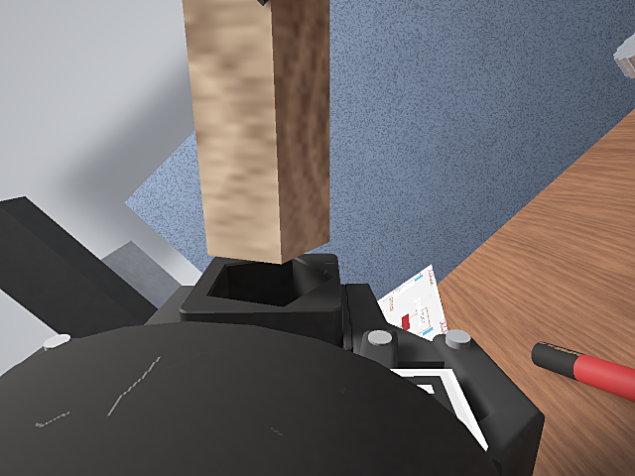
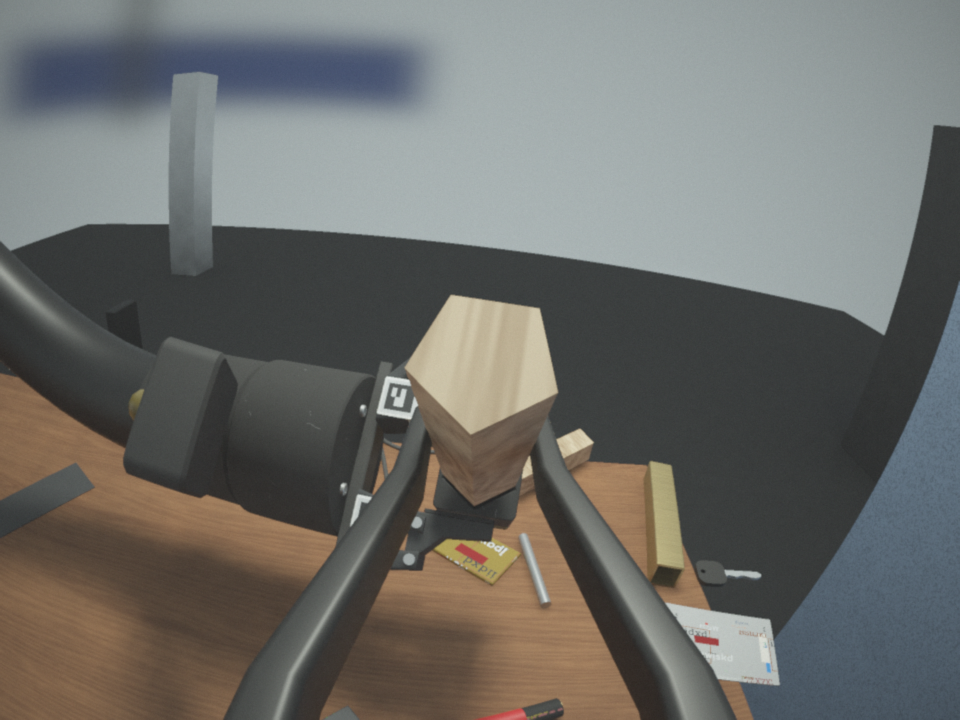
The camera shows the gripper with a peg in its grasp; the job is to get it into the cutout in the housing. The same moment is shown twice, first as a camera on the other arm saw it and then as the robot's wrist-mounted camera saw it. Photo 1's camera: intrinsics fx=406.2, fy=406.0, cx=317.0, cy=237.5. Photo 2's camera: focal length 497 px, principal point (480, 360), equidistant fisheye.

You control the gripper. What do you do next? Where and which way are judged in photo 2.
It's lined up and straight, so guide it straight in.
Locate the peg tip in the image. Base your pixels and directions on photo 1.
(267, 242)
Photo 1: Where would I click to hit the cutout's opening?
(268, 277)
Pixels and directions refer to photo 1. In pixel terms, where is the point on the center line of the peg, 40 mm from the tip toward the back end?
(258, 55)
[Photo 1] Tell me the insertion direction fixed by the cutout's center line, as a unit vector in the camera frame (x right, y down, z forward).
[0.02, 0.95, 0.32]
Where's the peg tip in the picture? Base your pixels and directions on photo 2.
(480, 468)
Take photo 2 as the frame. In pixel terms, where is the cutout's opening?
(480, 472)
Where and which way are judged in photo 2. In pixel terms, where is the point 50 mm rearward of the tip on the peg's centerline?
(482, 433)
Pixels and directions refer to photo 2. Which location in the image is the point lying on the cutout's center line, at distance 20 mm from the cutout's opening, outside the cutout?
(481, 461)
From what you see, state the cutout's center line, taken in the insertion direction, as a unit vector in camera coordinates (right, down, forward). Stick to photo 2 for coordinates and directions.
[0.00, 0.41, 0.91]
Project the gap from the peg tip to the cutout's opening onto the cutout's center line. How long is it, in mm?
9.1 mm
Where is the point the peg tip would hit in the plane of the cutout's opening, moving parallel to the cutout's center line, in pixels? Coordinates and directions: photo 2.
(480, 472)
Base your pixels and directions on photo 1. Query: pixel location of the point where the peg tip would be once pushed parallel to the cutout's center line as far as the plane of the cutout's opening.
(269, 277)
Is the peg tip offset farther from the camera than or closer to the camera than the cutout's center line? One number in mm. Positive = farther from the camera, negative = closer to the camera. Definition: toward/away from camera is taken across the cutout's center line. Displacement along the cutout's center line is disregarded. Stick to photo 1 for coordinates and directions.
0.0
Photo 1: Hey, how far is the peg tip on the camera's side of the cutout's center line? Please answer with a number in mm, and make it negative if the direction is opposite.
0.0
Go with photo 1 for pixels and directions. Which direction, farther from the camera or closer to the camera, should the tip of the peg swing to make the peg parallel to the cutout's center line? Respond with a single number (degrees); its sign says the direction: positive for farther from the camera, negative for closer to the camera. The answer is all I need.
0
